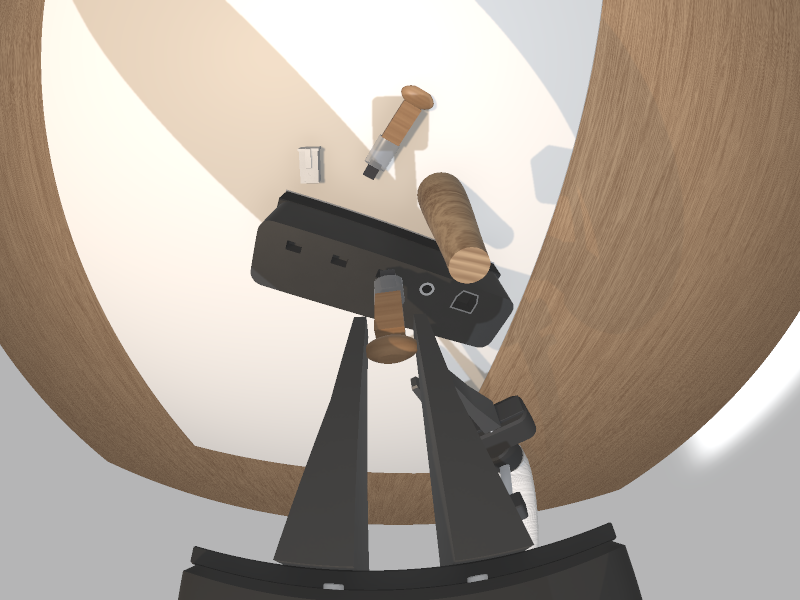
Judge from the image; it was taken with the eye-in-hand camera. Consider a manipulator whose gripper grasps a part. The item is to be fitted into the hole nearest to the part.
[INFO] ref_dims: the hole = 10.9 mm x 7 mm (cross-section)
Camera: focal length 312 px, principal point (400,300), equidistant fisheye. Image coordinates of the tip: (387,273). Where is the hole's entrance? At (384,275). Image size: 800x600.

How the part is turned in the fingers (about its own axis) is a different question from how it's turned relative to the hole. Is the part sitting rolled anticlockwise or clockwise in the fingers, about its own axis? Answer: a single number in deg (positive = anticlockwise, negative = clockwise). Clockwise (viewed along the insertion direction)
5

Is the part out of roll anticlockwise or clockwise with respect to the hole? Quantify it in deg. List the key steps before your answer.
Across its tip, its midline runs from (381,274) to (394,272)
Matched to the hole, that would run from (381,271) to (394,275)
So it's rolled about 29° anticlockwise
Final answer: Anticlockwise, 29°

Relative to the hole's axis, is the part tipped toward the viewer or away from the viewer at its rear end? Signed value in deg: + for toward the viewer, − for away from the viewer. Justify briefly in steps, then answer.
Tip at (387,273)
50 mm back along its center line: (390,319)
If it were straight, that would be at (390,319)
The difference has a component of 0.0 px toward the viewer
At about 1.52 px/mm, that's 0.0 / 1.52 = 0.0 mm
Its rear end leans asin(0.0 / 50) = 0° that way
Final answer: 0

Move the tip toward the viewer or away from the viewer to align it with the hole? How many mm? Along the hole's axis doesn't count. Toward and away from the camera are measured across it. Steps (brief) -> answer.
Tip at (387,273), hole at (384,275)
Gap along the axis ≈ 7.7 mm
Pushed straight in, it lands at (387,267)
Its miss has a component of 7.3 px toward the viewer
Scale that way ≈ 1.29 px/mm
Offset = 7.3 / 1.29 = 5.7 mm
Final answer: Away, 5.7 mm

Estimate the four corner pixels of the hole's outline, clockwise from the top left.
(378,268), (393,273), (389,281), (375,277)

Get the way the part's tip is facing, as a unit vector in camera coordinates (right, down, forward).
[-0.06, -0.55, 0.83]
